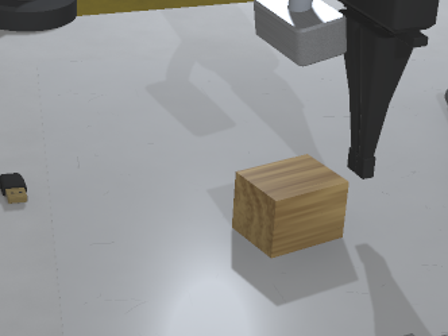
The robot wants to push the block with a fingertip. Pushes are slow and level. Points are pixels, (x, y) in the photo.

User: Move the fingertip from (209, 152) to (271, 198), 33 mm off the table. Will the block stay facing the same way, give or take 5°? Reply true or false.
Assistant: false
